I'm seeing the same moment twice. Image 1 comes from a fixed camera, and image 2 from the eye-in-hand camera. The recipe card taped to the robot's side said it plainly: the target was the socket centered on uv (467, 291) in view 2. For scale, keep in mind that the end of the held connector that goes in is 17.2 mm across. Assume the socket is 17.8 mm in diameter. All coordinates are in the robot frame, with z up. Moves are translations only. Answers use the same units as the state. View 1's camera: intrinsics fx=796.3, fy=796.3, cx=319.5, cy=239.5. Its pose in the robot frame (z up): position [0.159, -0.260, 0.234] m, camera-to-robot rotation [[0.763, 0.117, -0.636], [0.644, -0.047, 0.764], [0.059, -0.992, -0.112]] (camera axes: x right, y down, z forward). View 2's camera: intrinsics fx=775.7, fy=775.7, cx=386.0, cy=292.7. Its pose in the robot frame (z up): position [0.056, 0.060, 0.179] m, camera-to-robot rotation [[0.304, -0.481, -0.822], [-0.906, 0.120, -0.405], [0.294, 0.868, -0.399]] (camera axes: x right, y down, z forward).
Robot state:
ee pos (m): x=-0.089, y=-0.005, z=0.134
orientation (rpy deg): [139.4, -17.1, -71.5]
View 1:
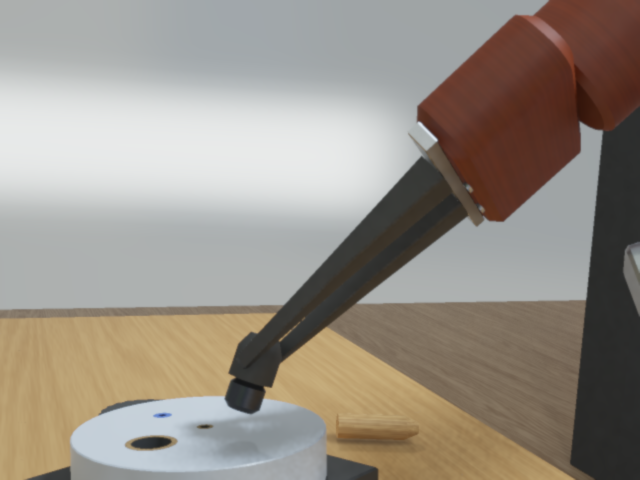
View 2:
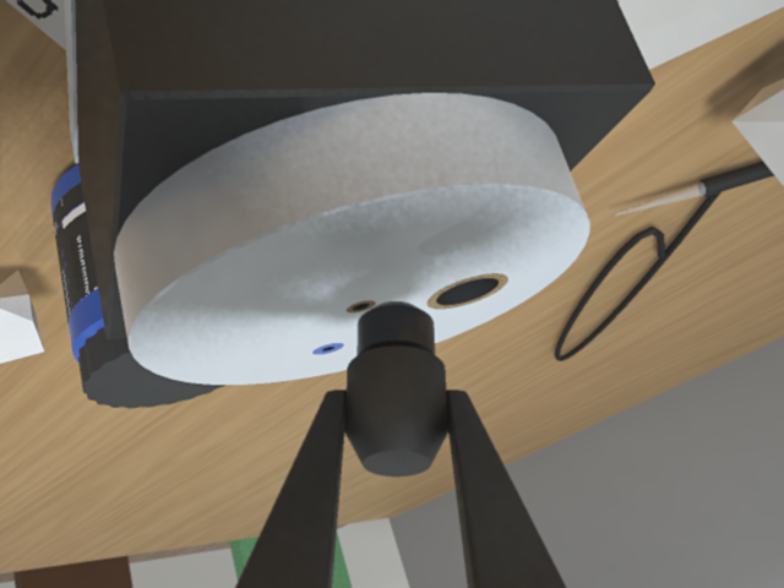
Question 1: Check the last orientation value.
[139.4, -17.1, -71.5]
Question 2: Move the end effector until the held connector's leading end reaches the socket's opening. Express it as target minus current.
x=-0.021, y=-0.033, z=-0.013
